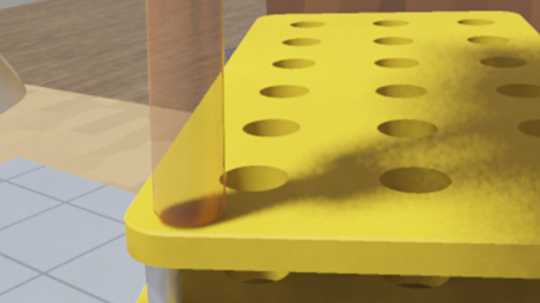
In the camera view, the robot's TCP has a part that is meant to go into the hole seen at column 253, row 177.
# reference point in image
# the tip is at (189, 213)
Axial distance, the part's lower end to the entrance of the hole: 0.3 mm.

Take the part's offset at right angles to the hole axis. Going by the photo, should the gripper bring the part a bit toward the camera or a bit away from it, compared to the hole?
A bit away from the camera, 12.9 mm.

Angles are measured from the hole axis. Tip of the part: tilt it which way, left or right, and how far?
2° to the right

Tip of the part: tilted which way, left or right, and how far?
2° to the left
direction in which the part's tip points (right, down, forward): [0.00, 0.97, 0.23]
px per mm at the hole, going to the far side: 2.4
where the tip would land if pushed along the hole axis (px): (189, 215)
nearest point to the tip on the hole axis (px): (253, 175)
